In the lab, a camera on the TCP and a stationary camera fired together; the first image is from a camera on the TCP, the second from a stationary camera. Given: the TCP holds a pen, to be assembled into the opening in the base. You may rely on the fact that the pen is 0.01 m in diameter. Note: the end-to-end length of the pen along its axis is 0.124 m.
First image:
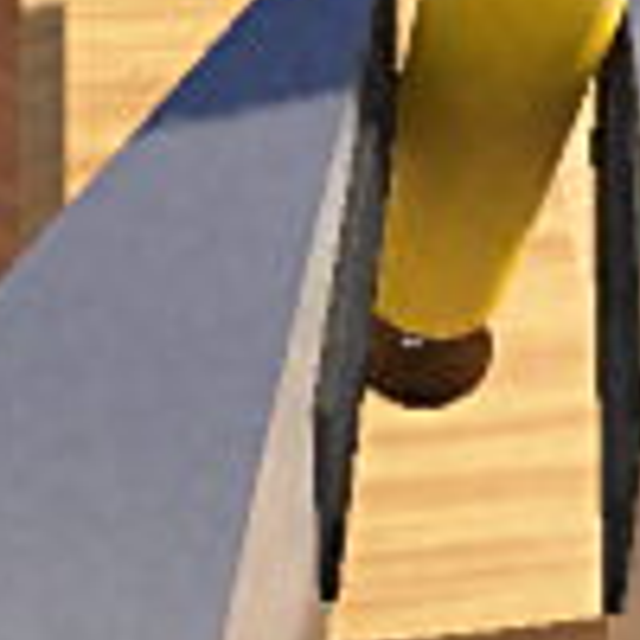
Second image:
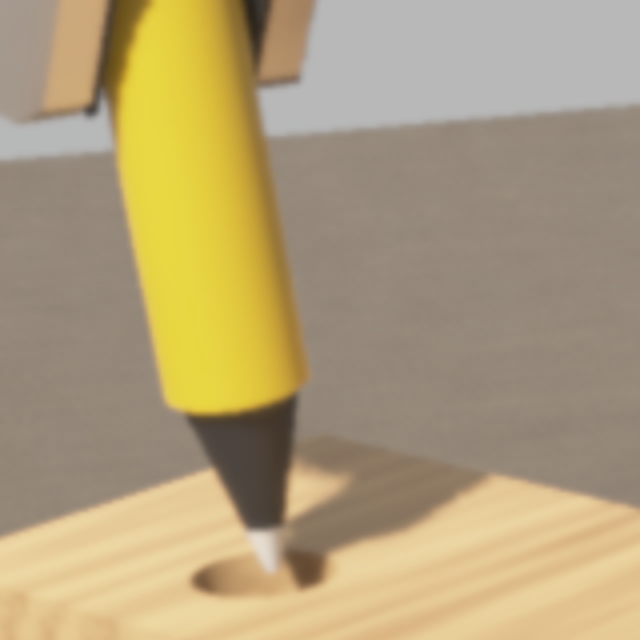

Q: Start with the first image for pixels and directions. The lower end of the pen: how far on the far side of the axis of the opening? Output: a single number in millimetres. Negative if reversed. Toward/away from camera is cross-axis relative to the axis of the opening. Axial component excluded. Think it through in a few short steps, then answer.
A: The first image: leading end at [412, 340], opening at [421, 345]
The second image: leading end at [273, 569], opening at [264, 574]
Let g be the gap along the axis, d the offset away from the first image's camera, and s the offset to the right in the first image
s ≈ -0.6 mm
In the first image it looks 0.3 mm out along the axis: 0.36 g + 0.93 d + 0.01 s = 0.3
In the second image it looks 0.2 mm out along the axis: 0.95 g - 0.28 d - 0.16 s = 0.2
Solving: g = 0.2 mm, d = 0.3 mm
Final answer: 0.3
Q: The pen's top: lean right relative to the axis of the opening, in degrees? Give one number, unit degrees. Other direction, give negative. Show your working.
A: Leading end at [412, 340]
30 mm back along its center line: [467, 165]
If it were straight, that would be at [419, 159]
The difference has a component of 47.8 px right
At about 17.05 px/mm, that's 47.8 / 17.05 = 2.8 mm
Its top leans asin(2.8 / 30) = 5° that way, so its leading end points left
Final answer: 5
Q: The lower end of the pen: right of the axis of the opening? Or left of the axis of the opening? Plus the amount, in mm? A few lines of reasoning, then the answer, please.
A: Leading end at [412, 340], opening at [421, 345]
Gap along the axis ≈ 0.2 mm
Pushed straight in, it lands at [412, 341]
Its miss has a component of 8.9 px left
Scale that way ≈ 13.79 px/mm
Offset = 8.9 / 13.79 = 0.6 mm
Final answer: Left, 0.6 mm
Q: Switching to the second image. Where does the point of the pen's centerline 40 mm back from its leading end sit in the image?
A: [167, 20]
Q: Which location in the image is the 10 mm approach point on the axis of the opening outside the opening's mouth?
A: [250, 439]
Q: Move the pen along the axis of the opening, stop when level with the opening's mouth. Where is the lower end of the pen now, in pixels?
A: [273, 572]
